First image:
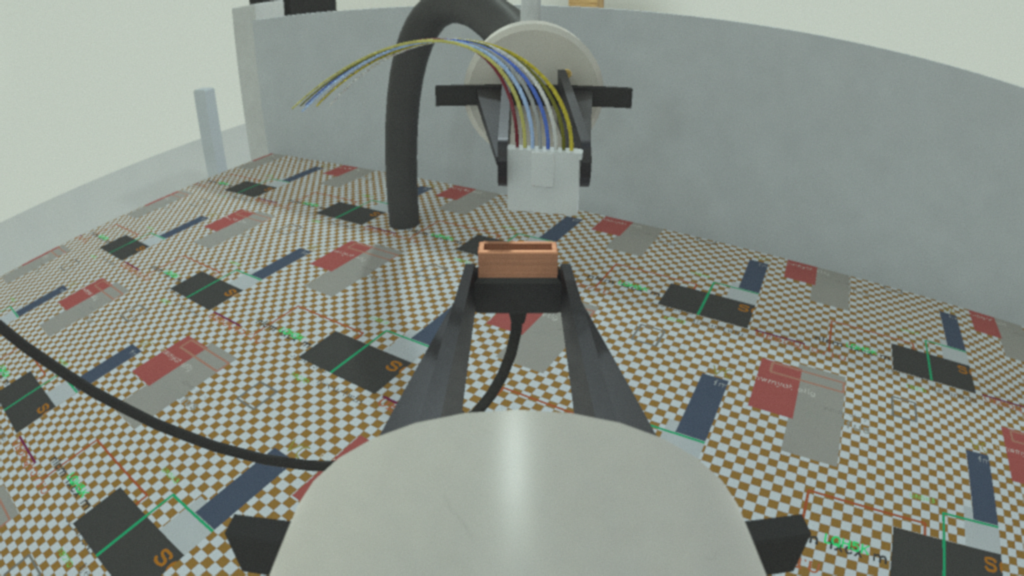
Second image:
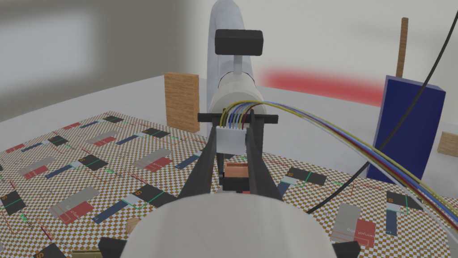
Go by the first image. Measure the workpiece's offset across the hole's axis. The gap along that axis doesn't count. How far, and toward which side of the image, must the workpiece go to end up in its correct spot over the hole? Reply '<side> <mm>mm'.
left 8.3mm
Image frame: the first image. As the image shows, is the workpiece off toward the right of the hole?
Yes
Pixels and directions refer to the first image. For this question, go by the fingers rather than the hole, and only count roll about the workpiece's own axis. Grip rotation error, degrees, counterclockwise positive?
-11°
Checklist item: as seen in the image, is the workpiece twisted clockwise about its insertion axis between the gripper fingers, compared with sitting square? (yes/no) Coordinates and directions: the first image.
Yes
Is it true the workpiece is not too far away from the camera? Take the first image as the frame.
No
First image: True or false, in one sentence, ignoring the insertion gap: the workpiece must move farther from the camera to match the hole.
False, it must not move farther from the camera.
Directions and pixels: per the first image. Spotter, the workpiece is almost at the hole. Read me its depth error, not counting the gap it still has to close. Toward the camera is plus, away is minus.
-2.3 mm
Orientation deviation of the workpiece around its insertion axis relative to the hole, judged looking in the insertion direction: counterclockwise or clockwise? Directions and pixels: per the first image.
clockwise
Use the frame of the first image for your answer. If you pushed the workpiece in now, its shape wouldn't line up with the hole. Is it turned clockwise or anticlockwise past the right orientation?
It's turned clockwise past it.
